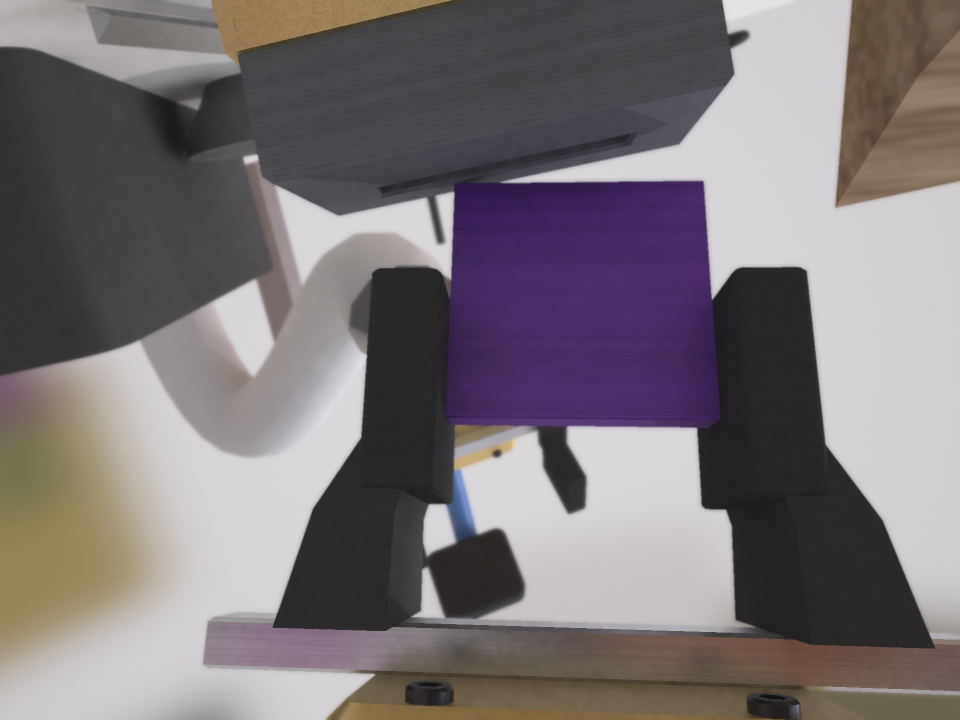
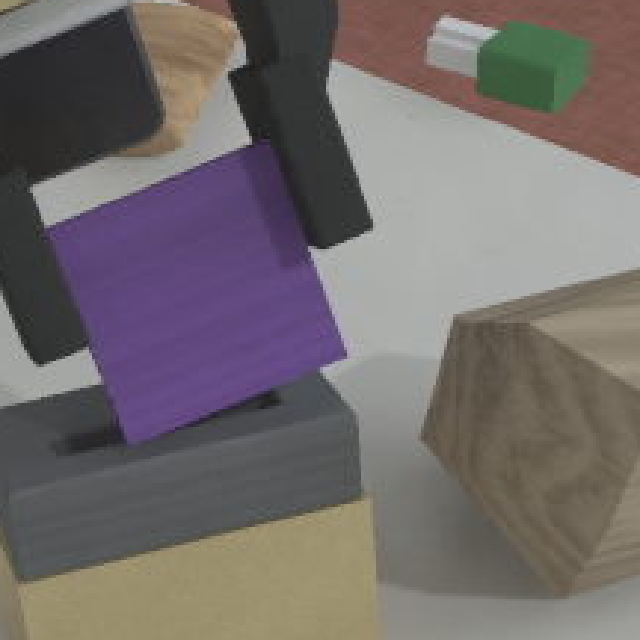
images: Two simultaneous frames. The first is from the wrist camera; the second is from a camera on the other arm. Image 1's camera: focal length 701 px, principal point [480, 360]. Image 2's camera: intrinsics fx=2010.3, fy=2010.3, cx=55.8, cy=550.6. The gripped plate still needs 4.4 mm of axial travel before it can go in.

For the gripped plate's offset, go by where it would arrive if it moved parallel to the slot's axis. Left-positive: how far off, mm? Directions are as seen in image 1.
-10.1 mm
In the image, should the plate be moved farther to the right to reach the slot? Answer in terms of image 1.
No
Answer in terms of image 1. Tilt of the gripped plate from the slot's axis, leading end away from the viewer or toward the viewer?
Away
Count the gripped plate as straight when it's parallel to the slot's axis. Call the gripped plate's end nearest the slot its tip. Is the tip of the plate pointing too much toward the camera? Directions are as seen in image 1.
No
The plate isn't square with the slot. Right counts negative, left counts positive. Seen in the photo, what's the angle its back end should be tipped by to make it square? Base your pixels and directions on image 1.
-9°
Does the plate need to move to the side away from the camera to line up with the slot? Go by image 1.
No
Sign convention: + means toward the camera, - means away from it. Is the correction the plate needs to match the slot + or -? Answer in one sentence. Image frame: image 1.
The correction is +.
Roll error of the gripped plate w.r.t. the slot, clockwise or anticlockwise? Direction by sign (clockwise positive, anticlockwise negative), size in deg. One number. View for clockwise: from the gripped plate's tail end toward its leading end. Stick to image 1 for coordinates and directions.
3
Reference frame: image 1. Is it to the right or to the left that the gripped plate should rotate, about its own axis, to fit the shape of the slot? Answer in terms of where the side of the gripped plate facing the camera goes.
Left
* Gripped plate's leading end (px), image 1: [576, 191]
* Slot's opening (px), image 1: [501, 167]
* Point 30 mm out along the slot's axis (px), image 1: [539, 371]
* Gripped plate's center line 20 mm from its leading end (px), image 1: [578, 316]
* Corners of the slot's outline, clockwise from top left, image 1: [372, 189], [633, 133], [627, 145], [382, 196]
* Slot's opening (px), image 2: [164, 420]
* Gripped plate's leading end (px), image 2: [235, 399]
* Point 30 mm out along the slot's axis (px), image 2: [142, 248]
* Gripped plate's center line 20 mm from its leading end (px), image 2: [190, 280]
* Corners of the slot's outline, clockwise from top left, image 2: [48, 438], [268, 386], [280, 402], [57, 456]
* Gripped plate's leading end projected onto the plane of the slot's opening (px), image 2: [238, 424]
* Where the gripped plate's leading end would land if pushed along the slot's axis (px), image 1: [570, 162]
